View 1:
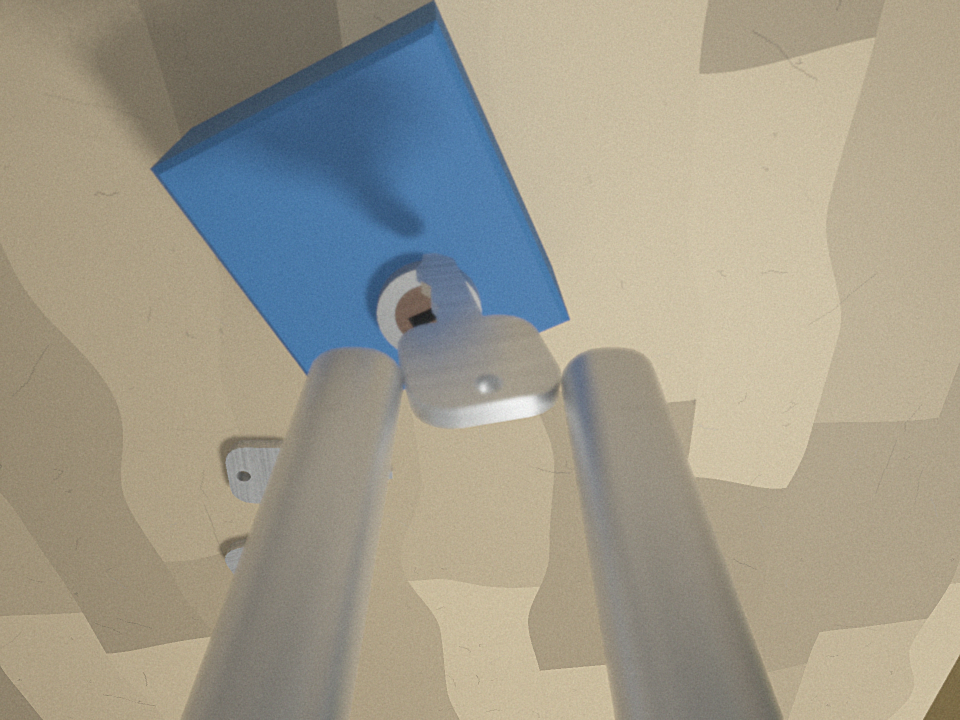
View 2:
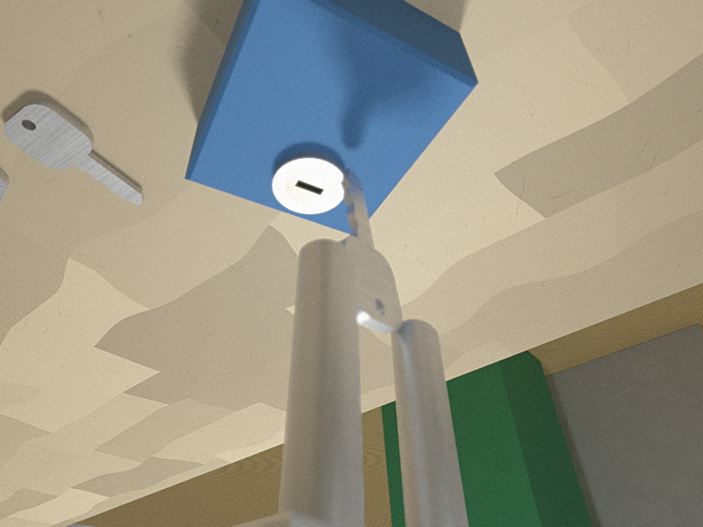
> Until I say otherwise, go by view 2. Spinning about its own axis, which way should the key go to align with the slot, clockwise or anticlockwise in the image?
It should go anticlockwise.
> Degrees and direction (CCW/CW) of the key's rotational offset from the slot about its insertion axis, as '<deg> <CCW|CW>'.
24 CW
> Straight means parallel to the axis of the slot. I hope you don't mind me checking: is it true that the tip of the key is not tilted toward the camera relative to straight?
No
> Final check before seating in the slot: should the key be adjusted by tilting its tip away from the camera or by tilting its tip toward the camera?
It should be adjusted by tilting its tip 9° away from the camera.
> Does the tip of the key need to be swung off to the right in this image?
Yes.
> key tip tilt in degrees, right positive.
-6
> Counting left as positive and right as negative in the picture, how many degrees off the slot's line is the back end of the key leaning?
-6°
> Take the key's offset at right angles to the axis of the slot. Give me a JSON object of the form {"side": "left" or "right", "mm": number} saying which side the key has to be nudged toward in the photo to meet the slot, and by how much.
{"side": "left", "mm": 11}
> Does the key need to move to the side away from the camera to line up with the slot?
Yes
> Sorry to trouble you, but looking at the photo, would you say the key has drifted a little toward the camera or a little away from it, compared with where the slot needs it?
toward
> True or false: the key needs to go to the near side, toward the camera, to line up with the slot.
False
